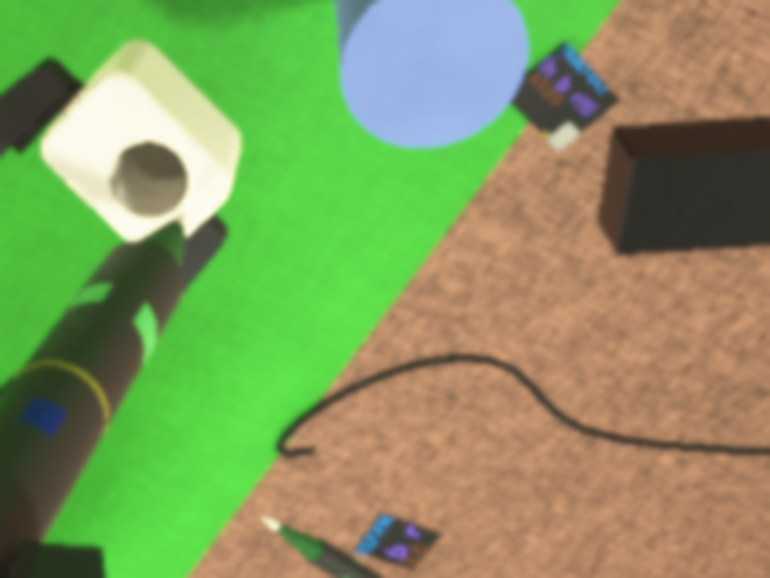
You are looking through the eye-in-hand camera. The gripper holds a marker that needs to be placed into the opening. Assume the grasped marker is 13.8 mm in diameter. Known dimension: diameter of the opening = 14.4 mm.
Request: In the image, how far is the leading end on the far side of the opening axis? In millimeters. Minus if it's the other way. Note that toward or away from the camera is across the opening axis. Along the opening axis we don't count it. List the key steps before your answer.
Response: Leading end at [184, 215], opening at [149, 180]
Gap along the axis ≈ 1.9 mm
Pushed straight in, it lands at [185, 212]
Its miss has a component of 17.1 px further from the camera
Scale that way ≈ 5.39 px/mm
Offset = 17.1 / 5.39 = 3.2 mm
So: 3.2

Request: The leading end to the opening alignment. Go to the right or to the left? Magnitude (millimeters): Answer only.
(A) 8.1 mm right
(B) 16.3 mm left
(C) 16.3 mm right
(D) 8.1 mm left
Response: D

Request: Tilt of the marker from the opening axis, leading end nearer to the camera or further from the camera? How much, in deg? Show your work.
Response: If it were straight, the marker would be seen about 18° from end-on
It's seen about 22° from end-on
Its back end leans 22 - 18 = 4° further from the camera, so its leading end points nearer to the camera
So: 4° nearer

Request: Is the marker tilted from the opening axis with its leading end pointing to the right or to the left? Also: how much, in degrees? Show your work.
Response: Leading end at [184, 215]
50 mm back along its center line: [115, 320]
If it were straight, that would be at [150, 315]
The difference has a component of 30.8 px to the left
At about 6.77 px/mm, that's 30.8 / 6.77 = 4.5 mm
Its back end leans asin(4.5 / 50) = 5° that way, so its leading end points to the right
So: 5° right

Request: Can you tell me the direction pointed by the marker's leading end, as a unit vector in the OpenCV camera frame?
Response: [0.28, -0.41, 0.87]
